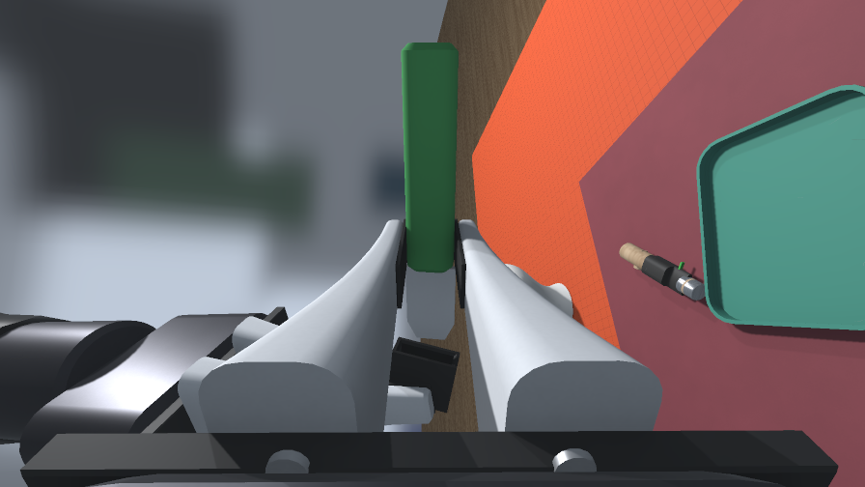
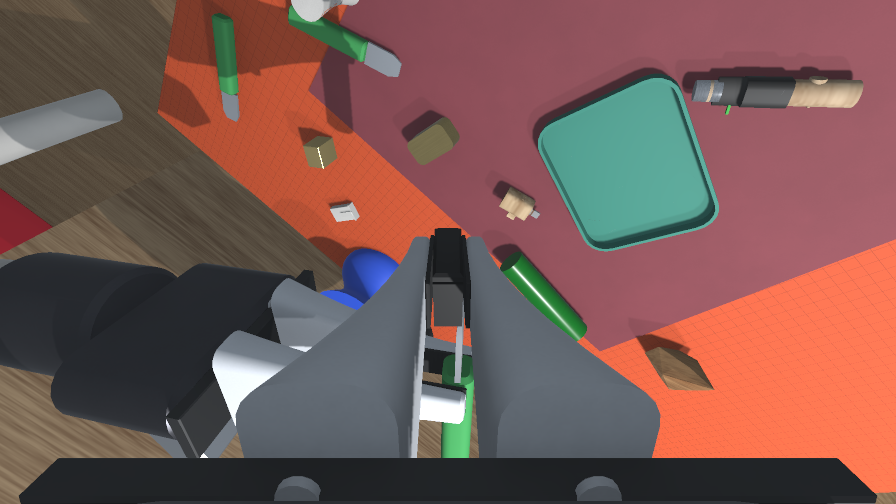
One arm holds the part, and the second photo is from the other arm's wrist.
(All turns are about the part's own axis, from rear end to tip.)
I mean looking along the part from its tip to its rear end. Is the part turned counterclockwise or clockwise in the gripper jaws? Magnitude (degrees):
Counterclockwise, 7°
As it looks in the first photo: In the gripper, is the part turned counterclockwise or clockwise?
Clockwise
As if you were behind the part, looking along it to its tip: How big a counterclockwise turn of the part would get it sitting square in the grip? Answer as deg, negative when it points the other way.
7
